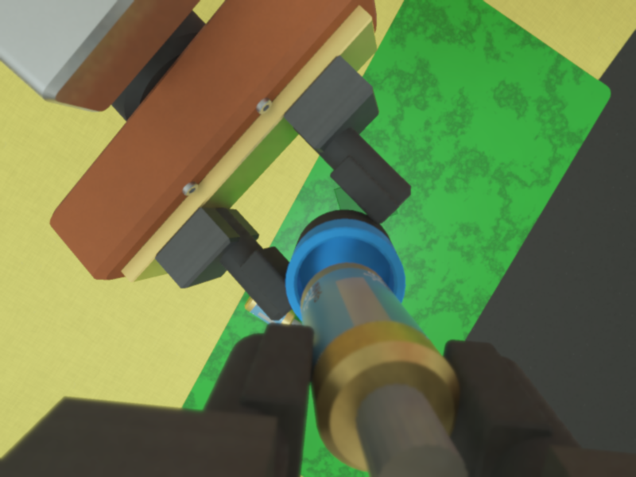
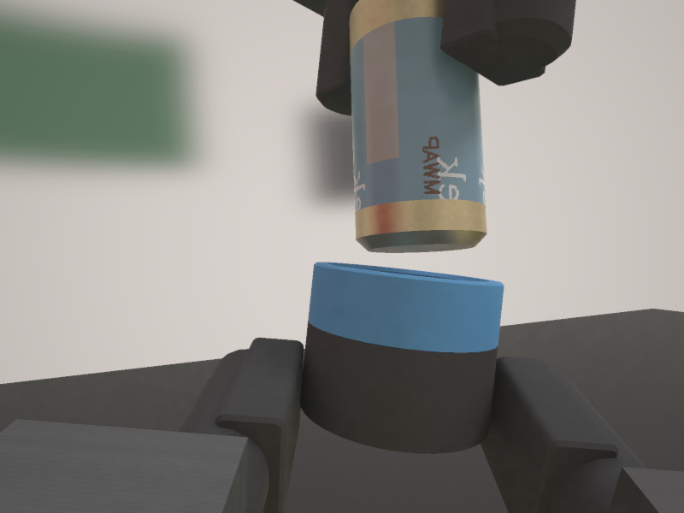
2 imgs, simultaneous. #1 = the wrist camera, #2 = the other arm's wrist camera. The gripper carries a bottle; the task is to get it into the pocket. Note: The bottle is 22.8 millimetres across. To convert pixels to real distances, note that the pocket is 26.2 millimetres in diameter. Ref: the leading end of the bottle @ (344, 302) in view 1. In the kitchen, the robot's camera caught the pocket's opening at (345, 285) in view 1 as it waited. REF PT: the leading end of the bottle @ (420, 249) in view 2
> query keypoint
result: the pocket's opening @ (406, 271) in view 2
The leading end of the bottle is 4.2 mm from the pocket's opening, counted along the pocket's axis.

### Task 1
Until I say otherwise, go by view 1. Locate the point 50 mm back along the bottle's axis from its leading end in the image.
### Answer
(404, 444)

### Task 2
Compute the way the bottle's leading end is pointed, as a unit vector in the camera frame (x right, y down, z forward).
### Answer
[-0.10, -0.21, 0.97]

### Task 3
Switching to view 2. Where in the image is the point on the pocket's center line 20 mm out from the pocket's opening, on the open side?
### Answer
(418, 157)

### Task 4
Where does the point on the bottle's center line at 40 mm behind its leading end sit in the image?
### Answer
(411, 33)

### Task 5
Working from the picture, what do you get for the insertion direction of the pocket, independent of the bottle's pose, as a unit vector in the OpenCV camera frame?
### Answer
[-0.10, 0.99, 0.00]

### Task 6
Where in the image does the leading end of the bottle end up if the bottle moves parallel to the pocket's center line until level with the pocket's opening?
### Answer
(417, 272)

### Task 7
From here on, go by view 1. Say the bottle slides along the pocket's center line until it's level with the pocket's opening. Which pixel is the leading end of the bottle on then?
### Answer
(343, 296)

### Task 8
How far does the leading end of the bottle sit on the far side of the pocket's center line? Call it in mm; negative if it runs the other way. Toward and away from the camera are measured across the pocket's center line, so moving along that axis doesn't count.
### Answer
+2.9

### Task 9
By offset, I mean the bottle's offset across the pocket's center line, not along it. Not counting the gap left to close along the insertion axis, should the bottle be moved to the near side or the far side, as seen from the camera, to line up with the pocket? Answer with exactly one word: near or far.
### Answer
near

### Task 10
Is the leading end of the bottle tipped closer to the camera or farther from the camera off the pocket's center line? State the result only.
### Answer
farther

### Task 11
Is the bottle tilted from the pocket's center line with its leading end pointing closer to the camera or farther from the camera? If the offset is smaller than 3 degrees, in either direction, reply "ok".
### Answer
ok

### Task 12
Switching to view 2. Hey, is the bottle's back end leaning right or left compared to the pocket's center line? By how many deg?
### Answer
left, 8 degrees

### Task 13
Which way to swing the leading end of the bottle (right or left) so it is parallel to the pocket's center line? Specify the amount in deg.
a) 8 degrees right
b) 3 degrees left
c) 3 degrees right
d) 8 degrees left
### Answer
d
